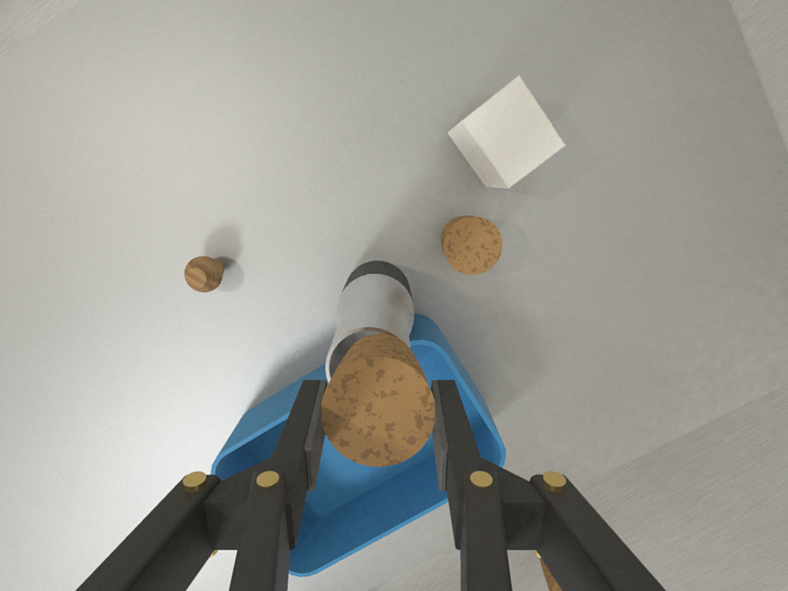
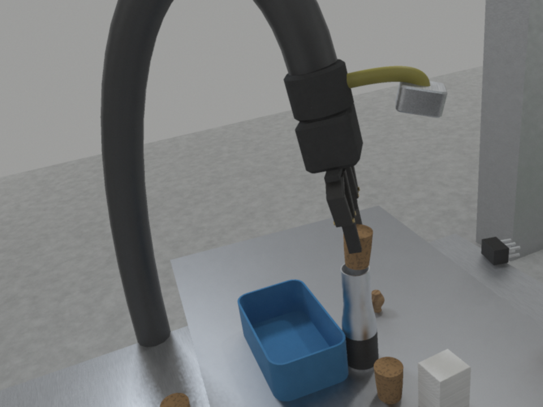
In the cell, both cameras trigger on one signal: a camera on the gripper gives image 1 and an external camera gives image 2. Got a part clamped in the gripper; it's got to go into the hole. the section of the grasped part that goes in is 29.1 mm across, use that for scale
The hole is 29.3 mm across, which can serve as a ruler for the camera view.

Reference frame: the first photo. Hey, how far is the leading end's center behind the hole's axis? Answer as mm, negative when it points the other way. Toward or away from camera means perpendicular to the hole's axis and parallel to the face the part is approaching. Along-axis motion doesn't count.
-3.3
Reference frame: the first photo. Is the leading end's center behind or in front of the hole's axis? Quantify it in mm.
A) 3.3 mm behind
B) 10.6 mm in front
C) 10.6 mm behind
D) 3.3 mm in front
D
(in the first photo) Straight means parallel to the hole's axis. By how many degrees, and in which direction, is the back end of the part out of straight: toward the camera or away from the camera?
5°, toward the camera
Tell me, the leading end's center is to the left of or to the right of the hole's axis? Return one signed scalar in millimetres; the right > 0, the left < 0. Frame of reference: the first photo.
4.0
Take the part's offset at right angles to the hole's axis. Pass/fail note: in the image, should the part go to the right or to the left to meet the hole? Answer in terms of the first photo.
To the left
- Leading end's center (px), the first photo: (380, 370)
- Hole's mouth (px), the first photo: (369, 368)
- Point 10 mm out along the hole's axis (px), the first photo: (367, 379)
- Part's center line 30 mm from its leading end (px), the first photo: (378, 400)
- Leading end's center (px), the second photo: (357, 263)
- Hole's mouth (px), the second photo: (355, 268)
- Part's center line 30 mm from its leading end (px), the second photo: (357, 239)
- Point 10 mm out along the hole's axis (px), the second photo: (354, 260)
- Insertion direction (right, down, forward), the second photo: [0.13, 0.90, 0.41]
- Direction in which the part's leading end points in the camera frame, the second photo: [0.05, 0.90, 0.44]
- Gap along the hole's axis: 8.9 mm
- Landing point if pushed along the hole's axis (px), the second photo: (357, 270)
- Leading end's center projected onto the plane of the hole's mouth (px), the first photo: (380, 361)
